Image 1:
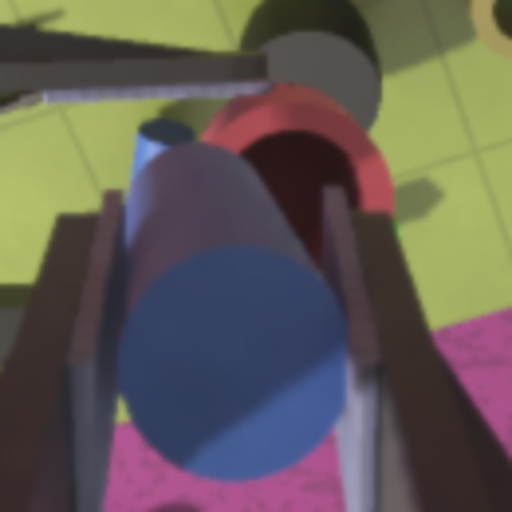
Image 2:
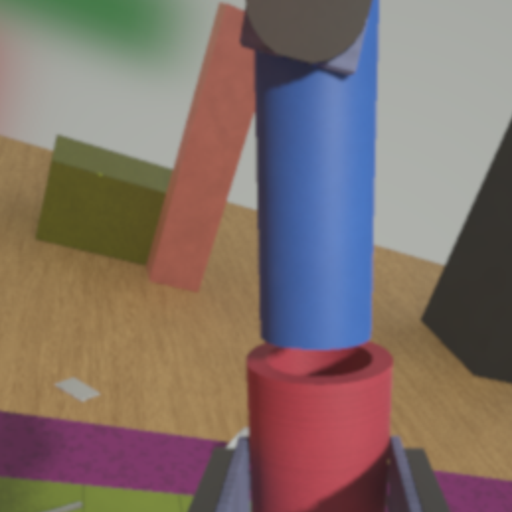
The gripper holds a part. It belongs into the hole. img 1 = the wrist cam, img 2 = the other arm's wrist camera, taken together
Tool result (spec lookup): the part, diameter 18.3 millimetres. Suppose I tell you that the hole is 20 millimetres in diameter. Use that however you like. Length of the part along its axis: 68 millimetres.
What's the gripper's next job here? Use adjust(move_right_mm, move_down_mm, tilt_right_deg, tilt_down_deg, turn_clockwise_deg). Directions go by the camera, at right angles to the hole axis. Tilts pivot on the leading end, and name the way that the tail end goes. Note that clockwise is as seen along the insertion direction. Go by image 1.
adjust(12.8, 0.2, -4, 0, 0)
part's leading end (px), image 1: (196, 212)
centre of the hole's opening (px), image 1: (293, 203)
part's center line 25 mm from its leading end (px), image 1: (206, 251)
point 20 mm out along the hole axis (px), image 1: (301, 231)
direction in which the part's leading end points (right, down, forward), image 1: [-0.08, 0.00, 1.00]
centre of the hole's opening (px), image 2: (319, 357)
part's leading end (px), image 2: (315, 334)
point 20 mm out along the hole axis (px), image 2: (319, 250)
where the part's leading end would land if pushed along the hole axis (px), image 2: (315, 383)
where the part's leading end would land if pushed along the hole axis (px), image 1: (197, 201)
